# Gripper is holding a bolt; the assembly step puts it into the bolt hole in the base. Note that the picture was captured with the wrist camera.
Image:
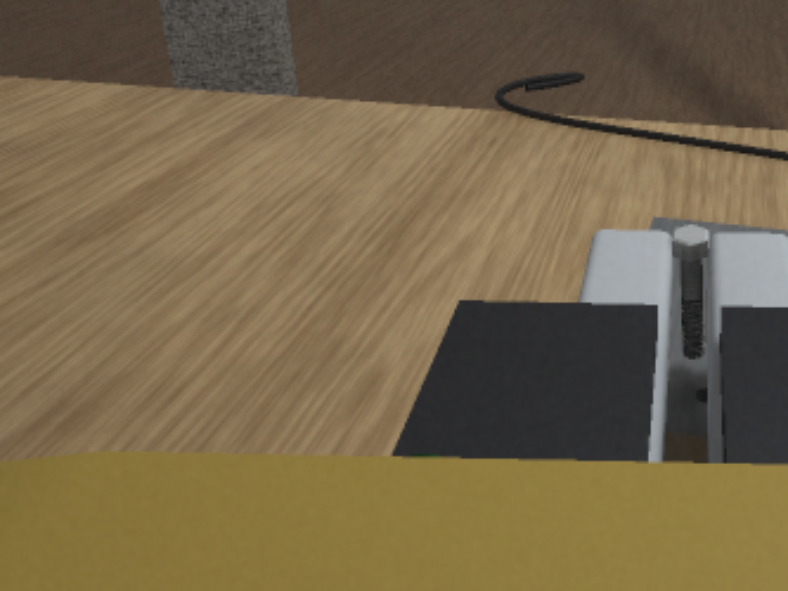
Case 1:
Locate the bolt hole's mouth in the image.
(707, 395)
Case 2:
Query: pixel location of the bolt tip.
(693, 353)
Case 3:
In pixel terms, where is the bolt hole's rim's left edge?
(694, 394)
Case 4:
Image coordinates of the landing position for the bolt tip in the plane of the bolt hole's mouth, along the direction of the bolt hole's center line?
(692, 369)
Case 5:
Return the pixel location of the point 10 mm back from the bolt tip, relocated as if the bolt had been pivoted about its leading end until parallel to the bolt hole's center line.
(697, 290)
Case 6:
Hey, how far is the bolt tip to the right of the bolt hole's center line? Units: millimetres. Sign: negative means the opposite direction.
-2.3
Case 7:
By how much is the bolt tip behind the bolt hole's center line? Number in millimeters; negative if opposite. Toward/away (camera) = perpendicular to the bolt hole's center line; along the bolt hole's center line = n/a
5.8
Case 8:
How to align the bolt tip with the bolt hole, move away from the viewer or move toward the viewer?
toward
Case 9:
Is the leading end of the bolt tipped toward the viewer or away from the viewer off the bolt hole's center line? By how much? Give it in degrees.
5° away
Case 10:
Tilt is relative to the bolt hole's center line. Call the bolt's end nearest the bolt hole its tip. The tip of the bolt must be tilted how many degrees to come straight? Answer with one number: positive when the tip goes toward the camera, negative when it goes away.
+5°
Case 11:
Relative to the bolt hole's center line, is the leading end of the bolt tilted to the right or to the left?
right
